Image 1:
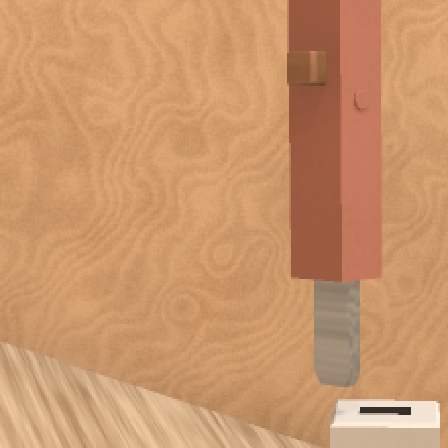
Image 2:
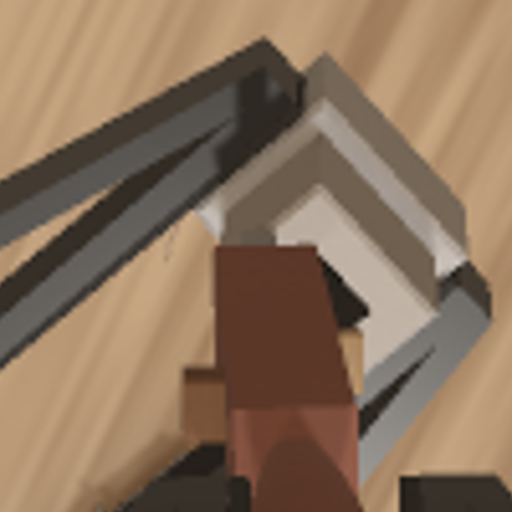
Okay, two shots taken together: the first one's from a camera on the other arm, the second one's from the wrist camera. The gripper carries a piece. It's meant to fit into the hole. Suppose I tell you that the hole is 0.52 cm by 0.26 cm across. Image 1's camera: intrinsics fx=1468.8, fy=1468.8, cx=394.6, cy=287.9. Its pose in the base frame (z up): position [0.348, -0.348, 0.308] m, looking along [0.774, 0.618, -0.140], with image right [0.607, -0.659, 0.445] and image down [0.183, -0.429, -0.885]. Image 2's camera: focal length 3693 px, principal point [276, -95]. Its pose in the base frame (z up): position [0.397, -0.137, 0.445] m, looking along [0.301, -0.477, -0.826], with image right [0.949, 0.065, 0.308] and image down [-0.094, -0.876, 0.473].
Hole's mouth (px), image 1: [385, 410]
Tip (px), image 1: [337, 384]
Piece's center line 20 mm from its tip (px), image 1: [335, 182]
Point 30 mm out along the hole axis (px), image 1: [388, 111]
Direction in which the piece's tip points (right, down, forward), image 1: [0.00, 0.99, 0.11]
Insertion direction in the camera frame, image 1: [-0.01, 0.98, 0.21]
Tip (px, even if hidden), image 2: [257, 262]
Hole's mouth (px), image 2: [327, 293]
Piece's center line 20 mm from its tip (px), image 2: [272, 347]
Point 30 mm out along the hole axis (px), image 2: [321, 475]
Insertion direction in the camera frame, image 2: [0.02, -0.21, 0.98]
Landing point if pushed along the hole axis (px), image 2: [259, 247]
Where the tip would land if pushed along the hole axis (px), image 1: [337, 413]

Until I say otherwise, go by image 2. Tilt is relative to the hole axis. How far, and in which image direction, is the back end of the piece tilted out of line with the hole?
4° to the right

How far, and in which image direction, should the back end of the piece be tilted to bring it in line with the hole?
4° to the left

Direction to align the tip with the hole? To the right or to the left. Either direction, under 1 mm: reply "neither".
Right

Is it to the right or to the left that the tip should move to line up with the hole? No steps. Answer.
Right

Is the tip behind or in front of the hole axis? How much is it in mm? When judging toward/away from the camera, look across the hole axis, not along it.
3 mm in front

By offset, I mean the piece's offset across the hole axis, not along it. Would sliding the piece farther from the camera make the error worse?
No

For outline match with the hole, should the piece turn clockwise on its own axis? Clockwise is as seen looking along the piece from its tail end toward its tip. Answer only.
No

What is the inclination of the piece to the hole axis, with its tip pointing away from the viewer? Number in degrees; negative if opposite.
5

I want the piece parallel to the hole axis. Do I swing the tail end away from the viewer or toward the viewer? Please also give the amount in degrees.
5° away

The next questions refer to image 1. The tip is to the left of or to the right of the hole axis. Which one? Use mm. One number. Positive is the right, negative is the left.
-5

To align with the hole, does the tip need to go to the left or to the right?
Right
